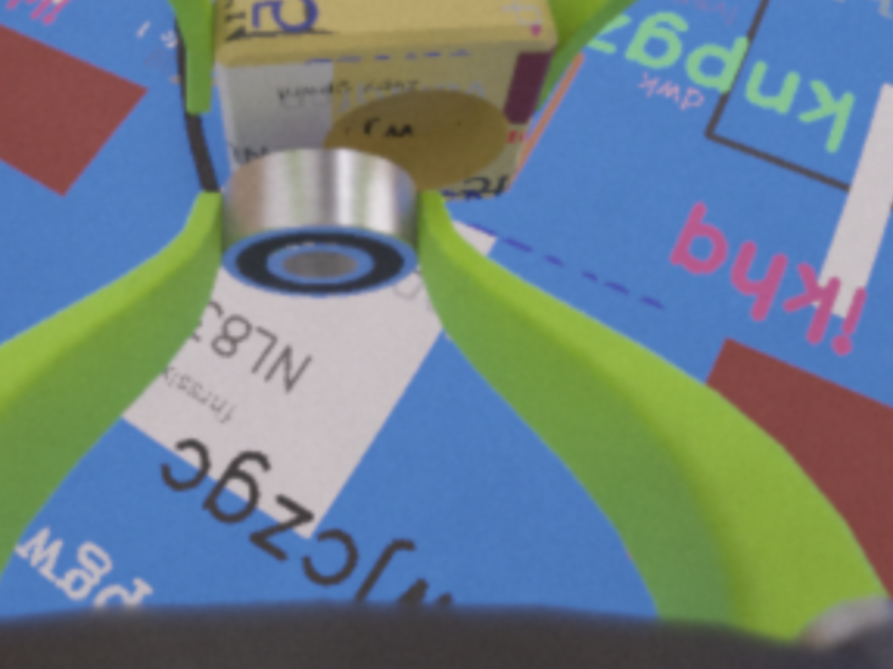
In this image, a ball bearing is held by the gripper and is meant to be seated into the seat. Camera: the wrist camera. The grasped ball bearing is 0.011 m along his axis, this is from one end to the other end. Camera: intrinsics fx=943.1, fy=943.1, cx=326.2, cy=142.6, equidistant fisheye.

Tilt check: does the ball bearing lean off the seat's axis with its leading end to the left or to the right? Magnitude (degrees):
4.5° right
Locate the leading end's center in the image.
(319, 195)
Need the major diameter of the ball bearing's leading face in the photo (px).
192
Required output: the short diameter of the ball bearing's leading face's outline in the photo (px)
84
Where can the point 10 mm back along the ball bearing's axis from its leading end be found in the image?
(319, 259)
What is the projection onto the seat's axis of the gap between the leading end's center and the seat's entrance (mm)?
7
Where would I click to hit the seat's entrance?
(416, 145)
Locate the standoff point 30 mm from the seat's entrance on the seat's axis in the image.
(443, 333)
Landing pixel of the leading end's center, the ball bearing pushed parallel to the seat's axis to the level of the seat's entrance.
(316, 155)
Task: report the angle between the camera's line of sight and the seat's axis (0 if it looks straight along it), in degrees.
57.9
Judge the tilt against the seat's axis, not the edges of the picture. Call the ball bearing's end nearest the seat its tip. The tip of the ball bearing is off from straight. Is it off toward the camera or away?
toward
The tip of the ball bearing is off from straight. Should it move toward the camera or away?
away
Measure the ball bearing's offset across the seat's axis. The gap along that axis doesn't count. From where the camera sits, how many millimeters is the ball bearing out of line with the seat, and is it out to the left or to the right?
15 mm, to the left
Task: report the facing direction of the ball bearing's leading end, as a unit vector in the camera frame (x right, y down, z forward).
[0.00, -0.87, 0.49]
